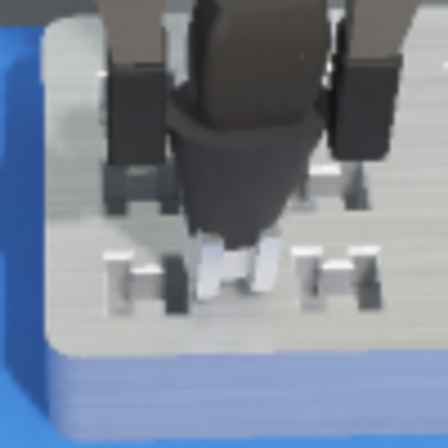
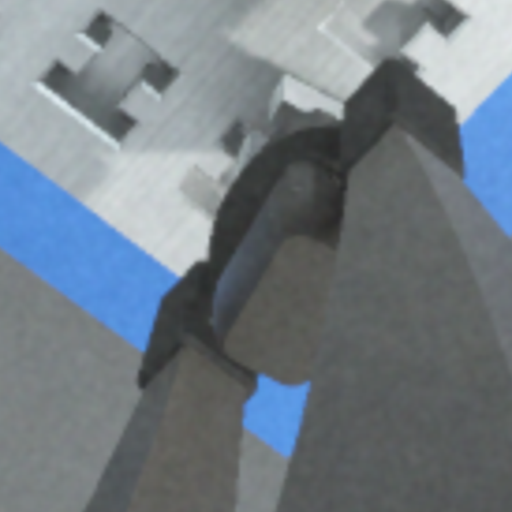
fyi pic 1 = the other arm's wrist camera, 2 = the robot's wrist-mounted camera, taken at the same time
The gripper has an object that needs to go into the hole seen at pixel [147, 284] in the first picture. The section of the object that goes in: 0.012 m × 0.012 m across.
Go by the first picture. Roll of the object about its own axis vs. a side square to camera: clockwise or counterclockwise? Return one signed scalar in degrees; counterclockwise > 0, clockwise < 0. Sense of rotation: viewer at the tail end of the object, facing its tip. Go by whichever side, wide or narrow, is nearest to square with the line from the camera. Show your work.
Across its tip, its midline runs from (188,272) to (261,263)
Square to the camera, that would run from (187,262) to (262,272)
So it's rolled about 20° counterclockwise
Answer: 20
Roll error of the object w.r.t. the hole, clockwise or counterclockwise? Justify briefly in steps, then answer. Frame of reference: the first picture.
Across its tip, its midline runs from (188,272) to (261,263)
Matched to the hole, that would run from (187,266) to (262,268)
So it's rolled about 11° counterclockwise
Answer: Counterclockwise
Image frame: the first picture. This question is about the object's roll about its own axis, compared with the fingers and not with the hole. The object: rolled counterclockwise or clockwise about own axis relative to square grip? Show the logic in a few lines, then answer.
Across its tip, its midline runs from (188,272) to (261,263)
Square in the fingers, that would run from (187,266) to (262,268)
So it's rolled about 11° counterclockwise
Answer: Counterclockwise
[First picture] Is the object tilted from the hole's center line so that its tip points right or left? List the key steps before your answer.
Tip at (224,267)
30 mm back along its center line: (249,99)
If it were straight, that would be at (236,100)
The difference has a component of 13.4 px right
At about 7.32 px/mm, that's 13.4 / 7.32 = 1.8 mm
Its tail end leans asin(1.8 / 30) = 3° that way, so its tip points left
Answer: Left
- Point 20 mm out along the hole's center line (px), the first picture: (150,178)
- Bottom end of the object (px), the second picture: (304,135)
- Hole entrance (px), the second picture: (245,186)
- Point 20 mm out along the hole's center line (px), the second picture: (228,260)
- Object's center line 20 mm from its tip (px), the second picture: (301,197)
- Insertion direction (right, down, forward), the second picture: [0.00, -0.31, 0.95]
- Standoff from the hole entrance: 3.2 mm
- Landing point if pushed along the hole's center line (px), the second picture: (305,125)
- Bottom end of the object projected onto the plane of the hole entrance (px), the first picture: (223,284)
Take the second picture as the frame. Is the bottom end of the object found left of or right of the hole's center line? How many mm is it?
6.2 mm right
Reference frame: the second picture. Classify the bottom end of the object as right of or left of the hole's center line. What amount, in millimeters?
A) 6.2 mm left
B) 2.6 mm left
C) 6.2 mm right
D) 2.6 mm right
C
